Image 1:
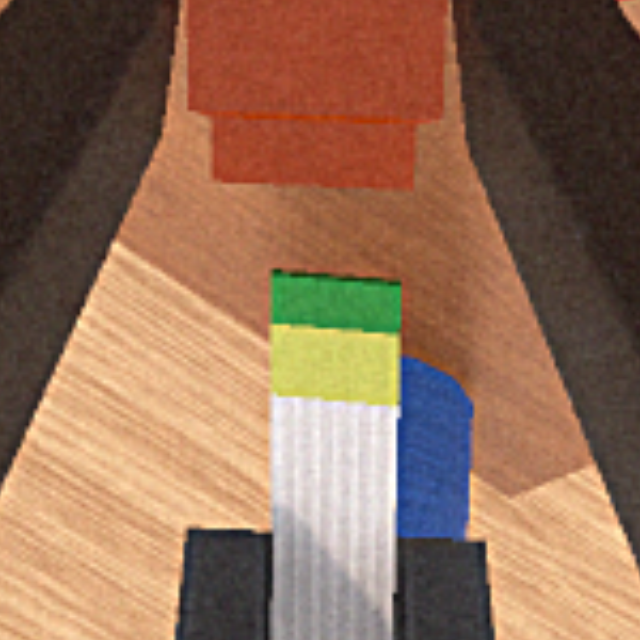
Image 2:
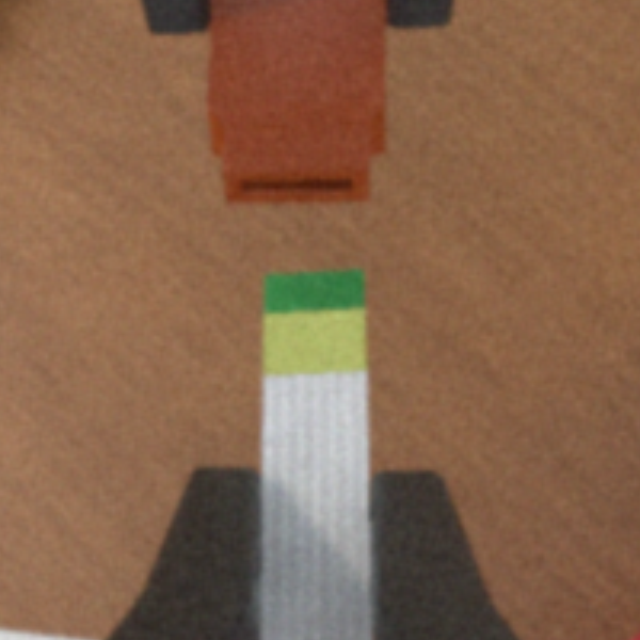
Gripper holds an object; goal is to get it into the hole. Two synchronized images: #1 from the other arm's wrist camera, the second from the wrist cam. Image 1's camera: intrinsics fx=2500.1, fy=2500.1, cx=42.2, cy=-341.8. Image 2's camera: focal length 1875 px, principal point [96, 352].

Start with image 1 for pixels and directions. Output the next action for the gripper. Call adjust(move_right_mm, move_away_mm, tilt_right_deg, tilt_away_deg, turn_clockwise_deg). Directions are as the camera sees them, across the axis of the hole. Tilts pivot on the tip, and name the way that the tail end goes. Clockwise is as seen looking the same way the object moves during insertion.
adjust(-1.6, -0.1, -1, 0, 5)
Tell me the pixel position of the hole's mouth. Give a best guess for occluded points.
[312, 163]
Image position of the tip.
[335, 277]
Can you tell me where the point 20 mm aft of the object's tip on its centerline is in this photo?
[333, 513]
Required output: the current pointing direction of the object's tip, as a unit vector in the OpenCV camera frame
[-0.04, -0.92, -0.40]
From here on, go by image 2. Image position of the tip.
[314, 273]
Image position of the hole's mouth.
[296, 187]
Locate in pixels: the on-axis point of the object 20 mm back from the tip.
[315, 483]
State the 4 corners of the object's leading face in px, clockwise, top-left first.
[264, 274], [363, 268], [364, 272], [265, 278]
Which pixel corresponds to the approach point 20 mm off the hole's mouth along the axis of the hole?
[293, 385]
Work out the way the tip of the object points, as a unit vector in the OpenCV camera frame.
[0.05, -0.87, 0.49]
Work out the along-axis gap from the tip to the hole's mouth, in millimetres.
8.9 mm
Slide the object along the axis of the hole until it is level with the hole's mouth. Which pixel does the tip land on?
[315, 187]
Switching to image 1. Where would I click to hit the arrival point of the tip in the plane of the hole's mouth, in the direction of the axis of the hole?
[338, 164]
